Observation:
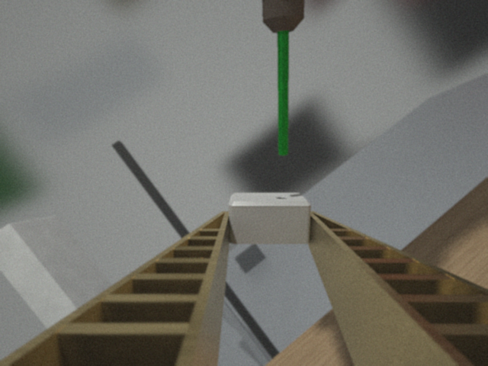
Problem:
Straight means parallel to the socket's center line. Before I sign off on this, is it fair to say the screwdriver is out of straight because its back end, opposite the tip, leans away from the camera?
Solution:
No
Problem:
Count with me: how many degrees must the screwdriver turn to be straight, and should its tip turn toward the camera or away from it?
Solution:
13 degrees, toward the camera.
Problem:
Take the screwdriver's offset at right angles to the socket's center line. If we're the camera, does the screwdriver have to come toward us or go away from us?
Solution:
away from us
